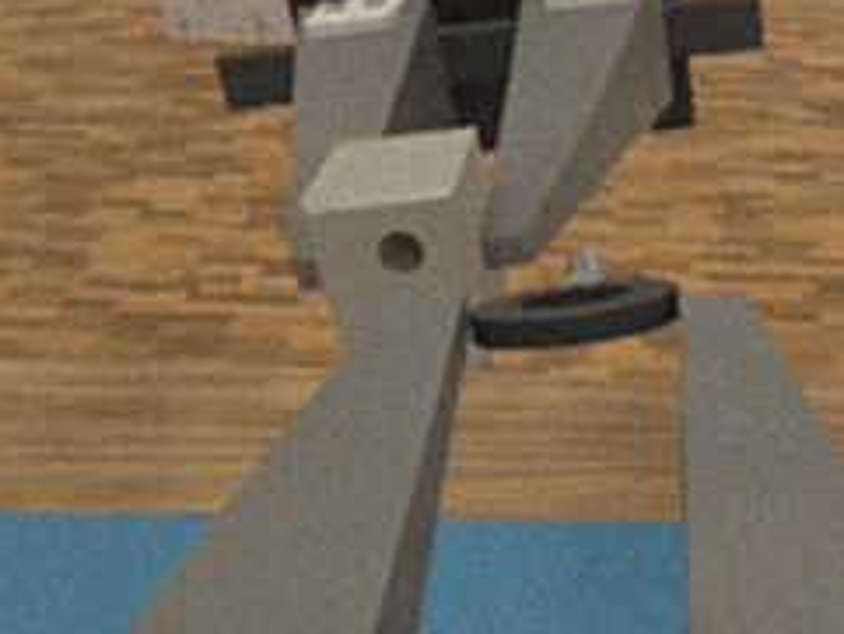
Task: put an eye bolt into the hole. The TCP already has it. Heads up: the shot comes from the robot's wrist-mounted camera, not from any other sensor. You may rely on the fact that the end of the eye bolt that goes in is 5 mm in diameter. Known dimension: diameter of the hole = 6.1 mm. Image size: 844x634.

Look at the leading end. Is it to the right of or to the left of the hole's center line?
right
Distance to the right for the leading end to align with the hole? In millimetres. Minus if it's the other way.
-23.6
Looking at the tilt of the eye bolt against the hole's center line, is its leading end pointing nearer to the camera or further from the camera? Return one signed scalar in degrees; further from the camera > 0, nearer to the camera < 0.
17
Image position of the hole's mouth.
[401, 252]
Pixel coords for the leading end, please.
[587, 264]
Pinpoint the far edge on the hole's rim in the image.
[396, 273]
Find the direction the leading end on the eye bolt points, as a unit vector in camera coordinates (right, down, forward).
[-0.05, -0.20, 0.98]
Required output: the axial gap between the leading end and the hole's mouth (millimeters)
0.8
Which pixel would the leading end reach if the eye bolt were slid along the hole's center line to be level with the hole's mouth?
[588, 261]
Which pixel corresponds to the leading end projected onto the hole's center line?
[400, 255]
